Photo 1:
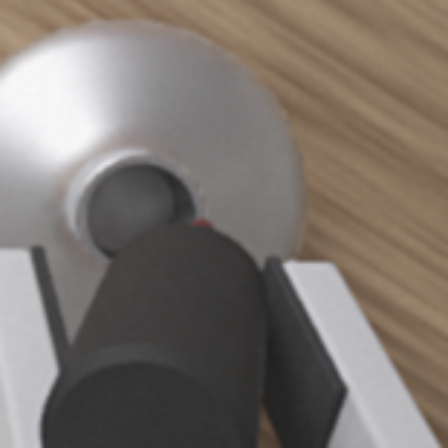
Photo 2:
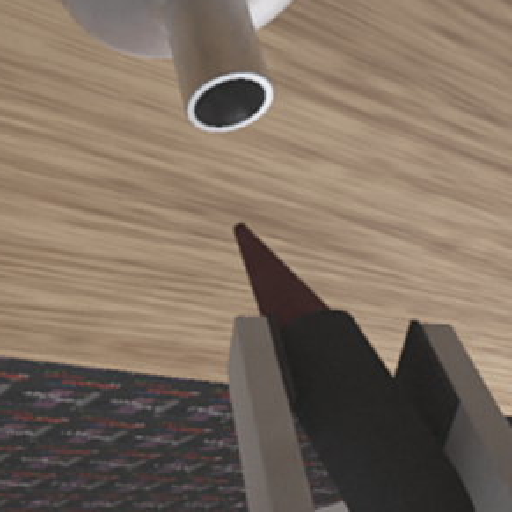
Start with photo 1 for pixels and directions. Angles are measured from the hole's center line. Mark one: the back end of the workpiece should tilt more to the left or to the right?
right

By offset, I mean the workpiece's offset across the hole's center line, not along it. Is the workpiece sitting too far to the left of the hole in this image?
No

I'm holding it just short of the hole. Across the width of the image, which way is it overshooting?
To the right.

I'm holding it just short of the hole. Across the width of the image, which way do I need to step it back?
To the left.

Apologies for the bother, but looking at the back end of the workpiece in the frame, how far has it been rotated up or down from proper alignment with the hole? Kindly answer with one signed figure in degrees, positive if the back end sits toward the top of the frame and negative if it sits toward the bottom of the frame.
-11°

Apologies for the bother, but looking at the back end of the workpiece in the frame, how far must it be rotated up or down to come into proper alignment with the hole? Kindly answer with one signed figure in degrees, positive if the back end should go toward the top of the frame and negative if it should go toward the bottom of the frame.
+11°

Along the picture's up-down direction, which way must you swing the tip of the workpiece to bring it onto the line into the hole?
Downward
